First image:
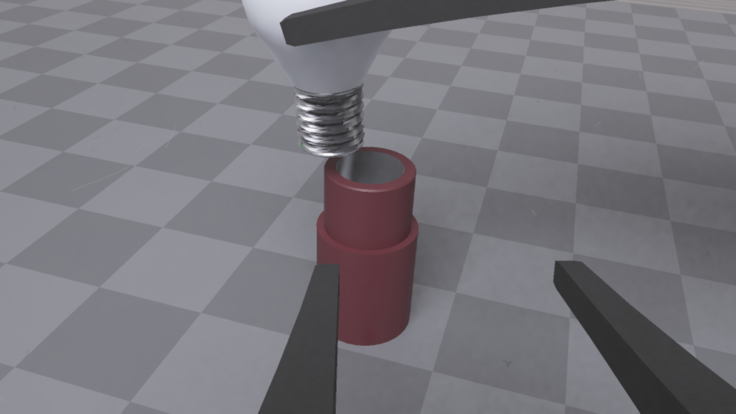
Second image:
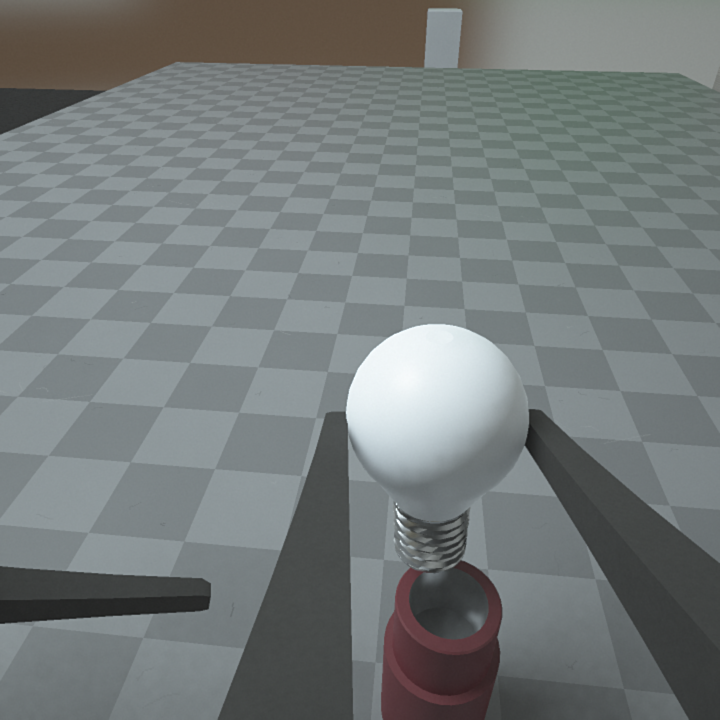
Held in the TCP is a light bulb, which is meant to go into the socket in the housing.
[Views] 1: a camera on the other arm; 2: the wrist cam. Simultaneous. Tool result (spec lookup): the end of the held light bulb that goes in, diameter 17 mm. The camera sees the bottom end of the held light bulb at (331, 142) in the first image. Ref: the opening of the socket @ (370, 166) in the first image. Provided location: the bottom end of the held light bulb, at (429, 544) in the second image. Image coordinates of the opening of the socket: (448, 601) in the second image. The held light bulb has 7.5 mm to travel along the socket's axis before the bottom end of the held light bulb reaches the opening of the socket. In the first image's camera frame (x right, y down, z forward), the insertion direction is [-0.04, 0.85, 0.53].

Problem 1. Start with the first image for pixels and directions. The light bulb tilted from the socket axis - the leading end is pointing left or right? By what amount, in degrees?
right, 3 deg
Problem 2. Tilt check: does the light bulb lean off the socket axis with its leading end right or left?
right
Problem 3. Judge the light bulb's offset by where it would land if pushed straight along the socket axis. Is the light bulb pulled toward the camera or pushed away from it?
pulled
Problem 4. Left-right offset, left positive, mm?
10.0 mm
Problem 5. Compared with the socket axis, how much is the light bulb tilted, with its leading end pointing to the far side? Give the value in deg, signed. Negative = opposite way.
+1
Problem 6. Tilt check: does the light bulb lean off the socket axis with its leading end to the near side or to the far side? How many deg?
far side, 1 deg
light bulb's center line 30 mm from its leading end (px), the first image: (324, 24)
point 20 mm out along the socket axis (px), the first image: (373, 94)
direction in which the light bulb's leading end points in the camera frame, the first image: [0.02, 0.83, 0.56]
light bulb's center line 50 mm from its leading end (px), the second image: (438, 362)
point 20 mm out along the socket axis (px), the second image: (457, 544)
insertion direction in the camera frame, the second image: [0.00, 0.82, 0.57]
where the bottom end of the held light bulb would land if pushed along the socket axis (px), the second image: (427, 564)
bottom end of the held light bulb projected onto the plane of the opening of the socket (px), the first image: (331, 169)
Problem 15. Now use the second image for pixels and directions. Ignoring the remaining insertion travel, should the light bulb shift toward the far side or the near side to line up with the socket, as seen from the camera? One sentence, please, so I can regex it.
It should shift toward the near side.
